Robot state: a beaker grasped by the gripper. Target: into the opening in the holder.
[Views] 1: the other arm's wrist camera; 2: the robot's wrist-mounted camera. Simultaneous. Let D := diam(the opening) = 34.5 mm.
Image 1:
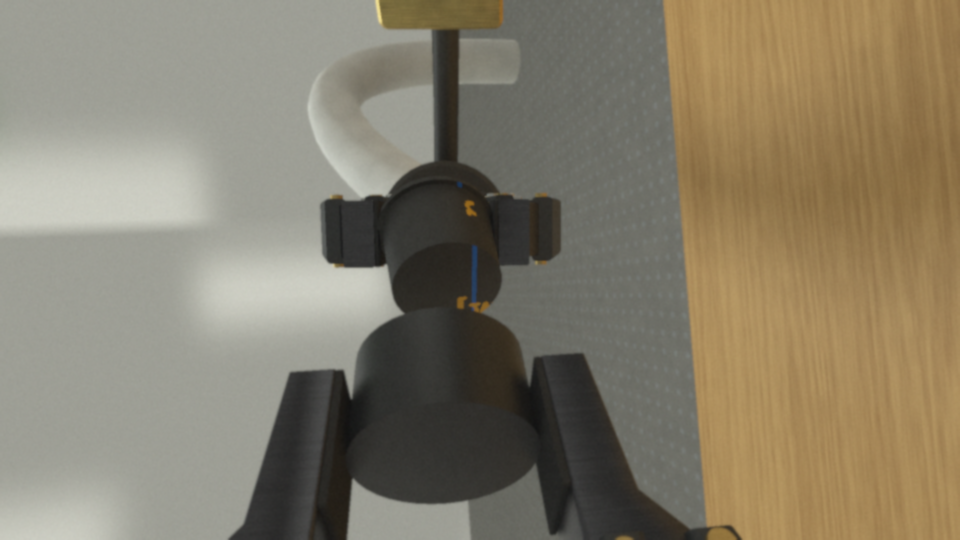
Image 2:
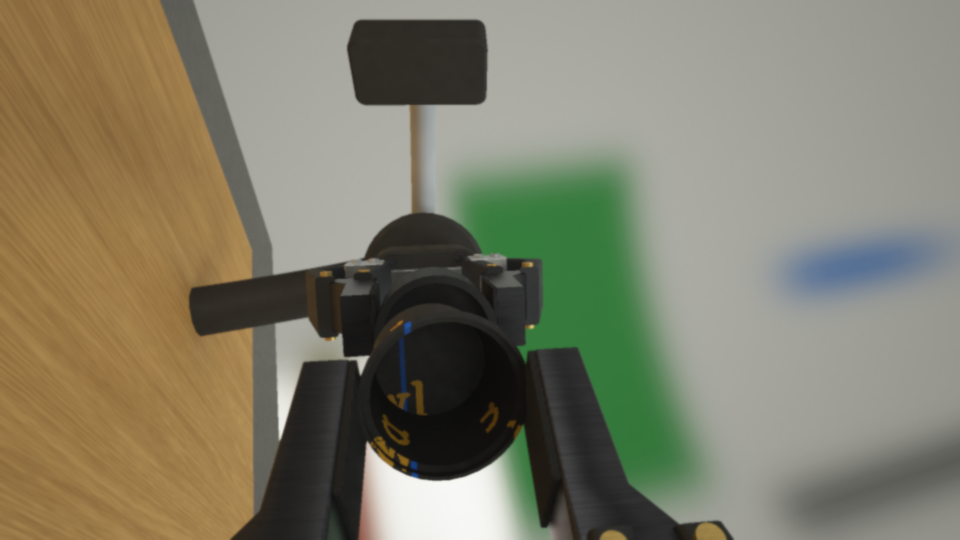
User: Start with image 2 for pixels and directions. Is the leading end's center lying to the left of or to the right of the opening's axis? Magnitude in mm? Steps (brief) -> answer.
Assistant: Leading end at [430, 360], opening at [437, 336]
Gap along the axis ≈ 27.3 mm
Pushed straight in, it lands at [427, 336]
Its miss has a component of 10.0 px left
Scale that way ≈ 3.16 px/mm
Offset = 10.0 / 3.16 = 3.2 mm
Answer: 3.2 mm left

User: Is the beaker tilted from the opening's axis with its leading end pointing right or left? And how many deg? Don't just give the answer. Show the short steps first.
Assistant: Leading end at [430, 360]
20 mm back along its center line: [441, 385]
If it were straight, that would be at [434, 386]
The difference has a component of 7.2 px right
At about 4.41 px/mm, that's 7.2 / 4.41 = 1.6 mm
Its back end leans asin(1.6 / 20) = 5° that way, so its leading end points left
Answer: 5 deg left
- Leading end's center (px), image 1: [447, 286]
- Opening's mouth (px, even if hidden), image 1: [440, 365]
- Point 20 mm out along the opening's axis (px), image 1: [437, 306]
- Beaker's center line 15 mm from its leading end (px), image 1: [441, 252]
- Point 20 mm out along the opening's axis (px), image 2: [440, 353]
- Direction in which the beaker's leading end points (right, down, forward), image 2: [-0.21, -0.11, 0.97]
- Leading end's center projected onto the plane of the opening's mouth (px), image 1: [453, 364]
